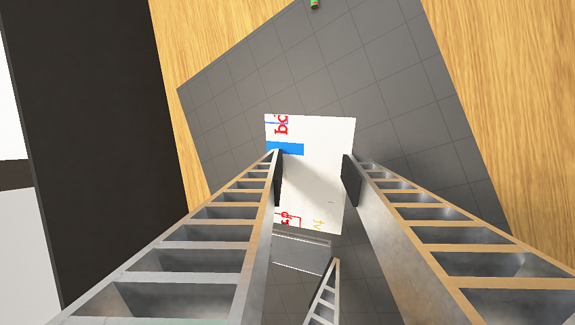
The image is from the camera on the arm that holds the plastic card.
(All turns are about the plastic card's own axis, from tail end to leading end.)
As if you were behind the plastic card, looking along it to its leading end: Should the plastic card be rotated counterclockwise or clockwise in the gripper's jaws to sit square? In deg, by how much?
Counterclockwise, 14°
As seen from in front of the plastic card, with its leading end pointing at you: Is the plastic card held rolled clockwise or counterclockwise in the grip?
Counterclockwise
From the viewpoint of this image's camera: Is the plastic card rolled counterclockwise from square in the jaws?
No
